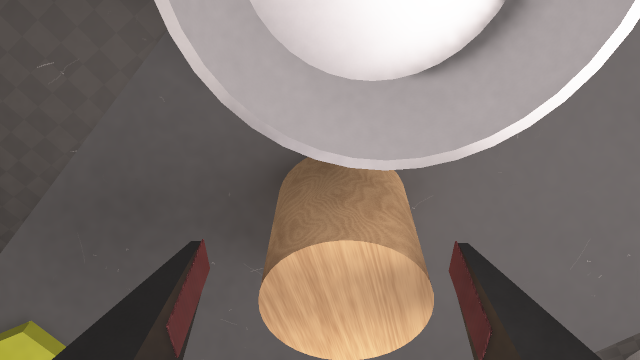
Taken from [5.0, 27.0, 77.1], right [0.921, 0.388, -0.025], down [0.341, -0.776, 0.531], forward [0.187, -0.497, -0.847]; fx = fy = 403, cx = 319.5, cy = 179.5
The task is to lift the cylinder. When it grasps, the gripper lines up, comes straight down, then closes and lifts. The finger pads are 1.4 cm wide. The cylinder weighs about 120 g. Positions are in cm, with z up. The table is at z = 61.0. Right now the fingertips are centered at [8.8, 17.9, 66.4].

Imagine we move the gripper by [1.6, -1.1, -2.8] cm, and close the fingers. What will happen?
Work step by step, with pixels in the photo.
Open fingertips: [252, 238] and [452, 239]
Their height above the table: 2.6 cm
Way in: clear.
The fingers overlap it by 3.7 cm from their tips.
Width at the pads: 6.1 cm
Once gripped, the pads press on it head-on.
Weight: about 120 g
Center of mass: [343, 248], 0.1 cm horizontally from the middle of where it's gripped
The pads can hold that.
Answer: It's held firmly, and lifts cleanly.

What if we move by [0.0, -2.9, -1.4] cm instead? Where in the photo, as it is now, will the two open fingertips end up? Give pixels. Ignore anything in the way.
[198, 278] and [405, 280]

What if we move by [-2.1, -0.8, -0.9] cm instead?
[154, 234] and [385, 236]

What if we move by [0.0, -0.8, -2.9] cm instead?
[219, 221] and [423, 222]

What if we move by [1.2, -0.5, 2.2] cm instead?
[222, 321] and [493, 325]
